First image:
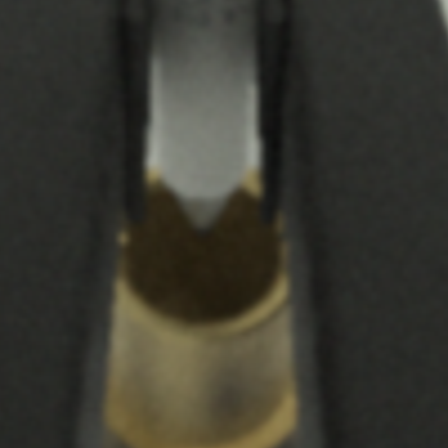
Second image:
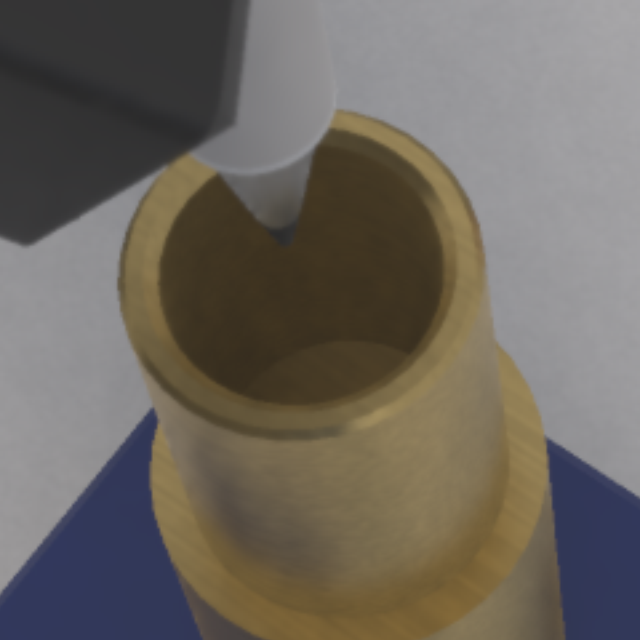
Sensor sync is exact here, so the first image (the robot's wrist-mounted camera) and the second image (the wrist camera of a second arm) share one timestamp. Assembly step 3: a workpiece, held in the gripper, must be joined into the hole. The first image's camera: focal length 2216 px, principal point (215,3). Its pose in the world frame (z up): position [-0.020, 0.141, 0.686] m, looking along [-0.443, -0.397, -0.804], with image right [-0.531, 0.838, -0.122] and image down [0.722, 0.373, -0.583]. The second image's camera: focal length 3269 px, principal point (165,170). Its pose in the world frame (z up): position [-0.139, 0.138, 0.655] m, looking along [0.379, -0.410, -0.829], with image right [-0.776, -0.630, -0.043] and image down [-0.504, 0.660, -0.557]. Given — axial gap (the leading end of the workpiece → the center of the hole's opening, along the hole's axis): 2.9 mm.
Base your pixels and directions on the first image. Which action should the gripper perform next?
It's lined up and straight, so guide it straight in.
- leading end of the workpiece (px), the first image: (202,234)
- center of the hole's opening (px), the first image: (202,245)
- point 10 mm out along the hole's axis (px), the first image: (202,192)
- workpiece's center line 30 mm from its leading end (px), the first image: (204,52)
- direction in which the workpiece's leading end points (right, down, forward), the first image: [-0.01, 0.52, 0.85]
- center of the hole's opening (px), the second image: (299,266)
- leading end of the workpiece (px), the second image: (285,239)
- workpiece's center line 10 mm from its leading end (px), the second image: (261,141)
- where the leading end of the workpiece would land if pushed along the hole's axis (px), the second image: (291,265)
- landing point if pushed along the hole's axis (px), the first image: (202,249)
